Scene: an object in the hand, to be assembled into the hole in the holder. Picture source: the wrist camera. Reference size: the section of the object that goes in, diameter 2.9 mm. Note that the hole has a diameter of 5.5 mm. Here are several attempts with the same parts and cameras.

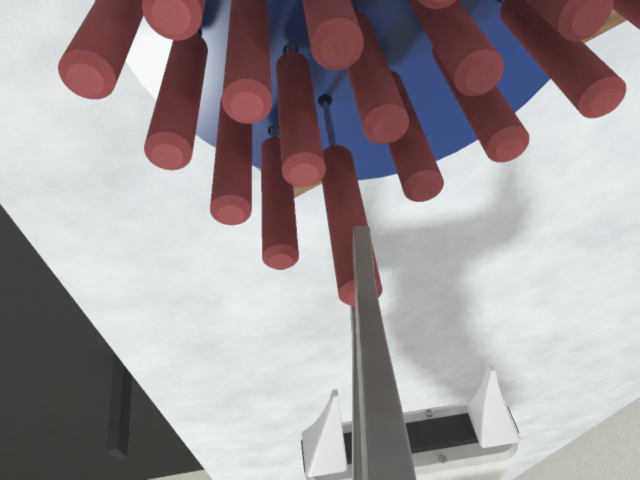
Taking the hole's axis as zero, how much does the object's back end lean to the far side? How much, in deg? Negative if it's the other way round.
0
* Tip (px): x=324, y=101
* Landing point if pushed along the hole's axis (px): x=324, y=100

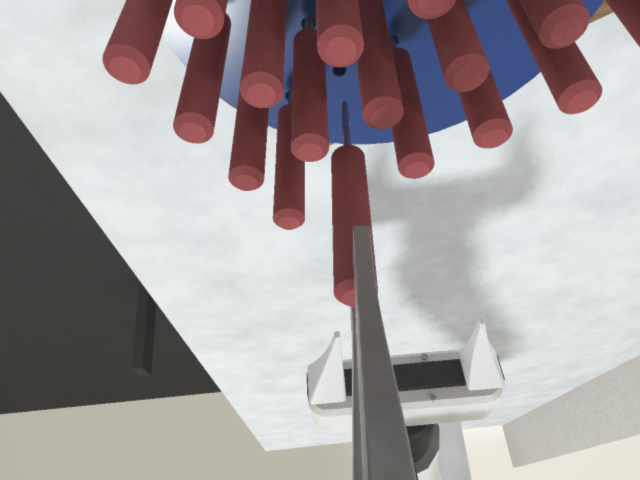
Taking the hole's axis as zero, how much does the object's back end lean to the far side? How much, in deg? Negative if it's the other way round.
-7
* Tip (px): x=344, y=100
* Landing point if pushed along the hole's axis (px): x=341, y=68

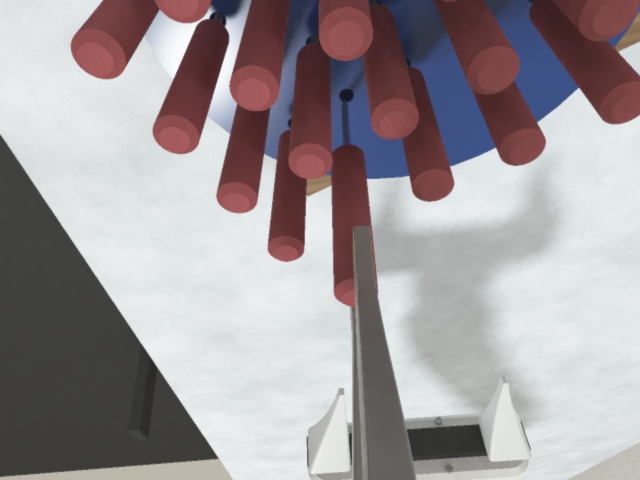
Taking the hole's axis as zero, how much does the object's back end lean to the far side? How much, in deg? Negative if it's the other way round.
0
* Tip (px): x=344, y=100
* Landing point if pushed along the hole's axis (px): x=344, y=99

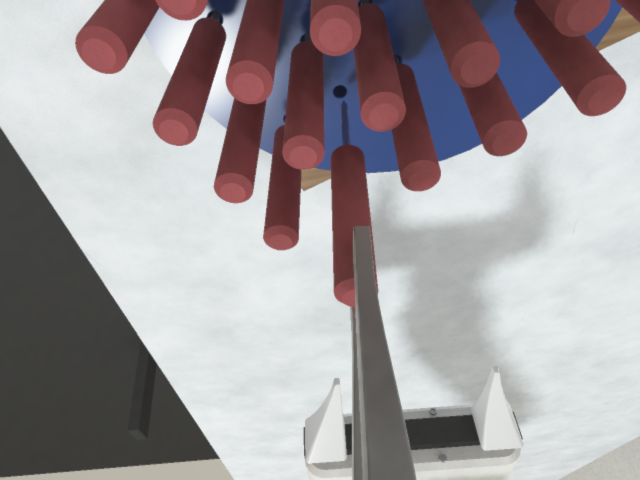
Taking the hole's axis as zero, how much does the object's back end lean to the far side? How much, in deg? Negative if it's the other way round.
0
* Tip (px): x=343, y=100
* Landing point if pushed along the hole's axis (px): x=343, y=91

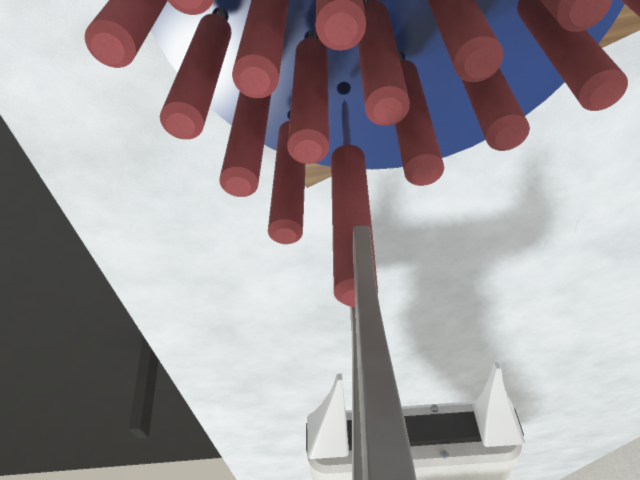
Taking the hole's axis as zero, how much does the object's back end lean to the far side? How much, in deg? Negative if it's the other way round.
0
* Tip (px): x=344, y=100
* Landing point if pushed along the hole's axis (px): x=343, y=88

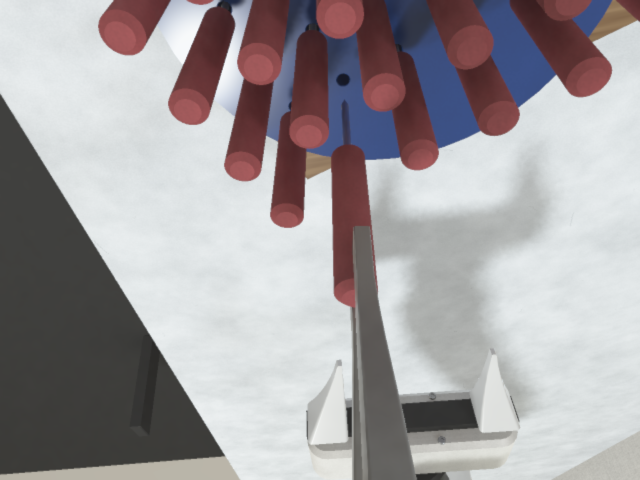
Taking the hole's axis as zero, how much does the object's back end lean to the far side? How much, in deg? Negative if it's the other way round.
0
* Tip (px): x=344, y=100
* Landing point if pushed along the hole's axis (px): x=343, y=77

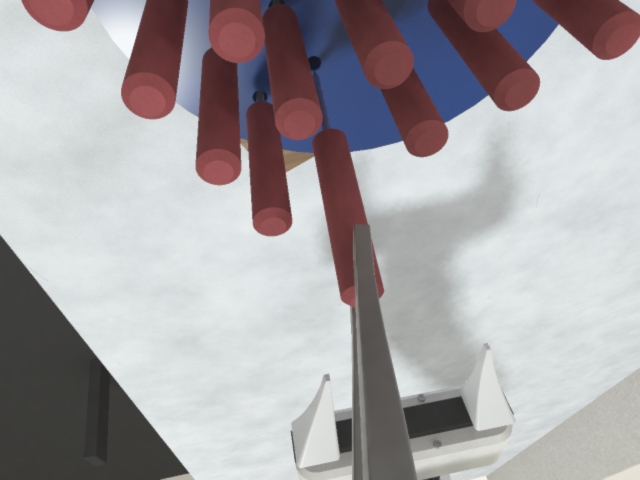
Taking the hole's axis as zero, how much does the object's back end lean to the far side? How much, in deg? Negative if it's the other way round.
8
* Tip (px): x=314, y=71
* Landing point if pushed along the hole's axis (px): x=313, y=68

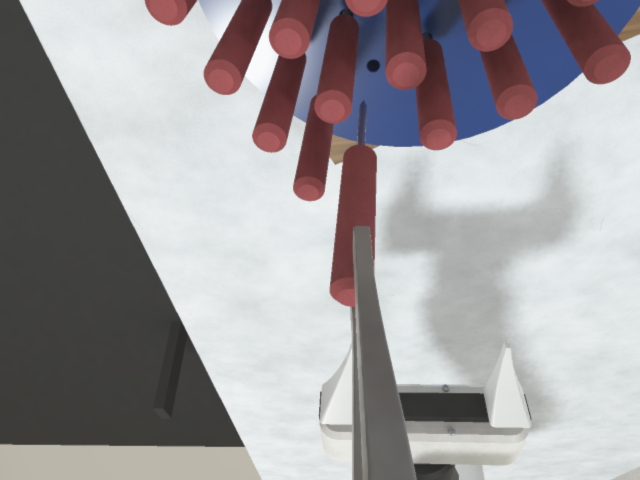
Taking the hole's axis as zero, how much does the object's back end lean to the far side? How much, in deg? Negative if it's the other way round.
0
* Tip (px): x=363, y=100
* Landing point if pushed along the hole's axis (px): x=365, y=65
